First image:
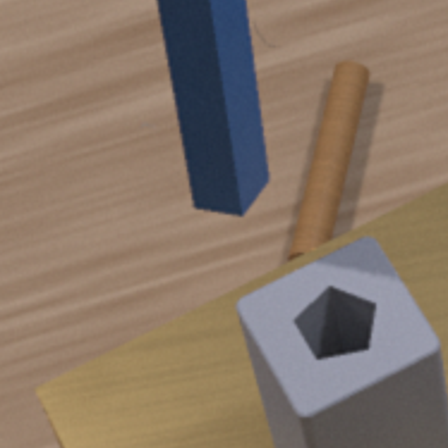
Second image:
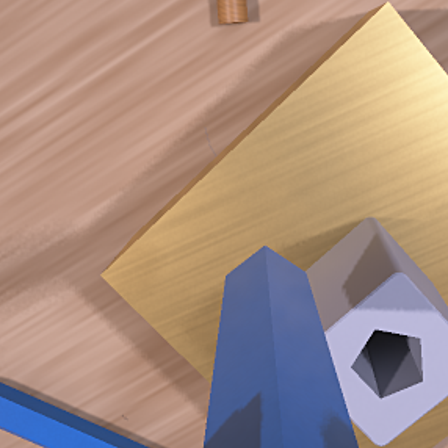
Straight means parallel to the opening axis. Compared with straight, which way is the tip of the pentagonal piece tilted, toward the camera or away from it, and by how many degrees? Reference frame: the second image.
Away from the camera, 2°
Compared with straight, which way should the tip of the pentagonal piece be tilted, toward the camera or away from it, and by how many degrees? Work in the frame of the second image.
Toward the camera, 2°
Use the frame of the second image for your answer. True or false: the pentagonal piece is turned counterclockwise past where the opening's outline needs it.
False
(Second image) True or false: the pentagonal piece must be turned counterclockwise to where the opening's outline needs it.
True
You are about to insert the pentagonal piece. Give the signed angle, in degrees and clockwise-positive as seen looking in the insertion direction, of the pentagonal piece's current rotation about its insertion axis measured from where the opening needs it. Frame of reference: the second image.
+23°
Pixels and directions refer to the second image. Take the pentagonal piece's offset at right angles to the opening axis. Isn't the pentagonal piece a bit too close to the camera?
Yes
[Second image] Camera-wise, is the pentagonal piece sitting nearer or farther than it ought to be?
nearer
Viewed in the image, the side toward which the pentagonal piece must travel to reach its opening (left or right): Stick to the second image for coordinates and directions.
Right
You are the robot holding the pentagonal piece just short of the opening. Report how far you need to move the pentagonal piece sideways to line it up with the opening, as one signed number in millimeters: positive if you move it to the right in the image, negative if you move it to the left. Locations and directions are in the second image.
+19.9 mm
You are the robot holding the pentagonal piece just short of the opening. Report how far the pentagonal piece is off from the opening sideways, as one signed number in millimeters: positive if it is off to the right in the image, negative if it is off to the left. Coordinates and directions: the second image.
-19.9 mm
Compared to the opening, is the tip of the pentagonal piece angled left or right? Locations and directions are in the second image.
Left.
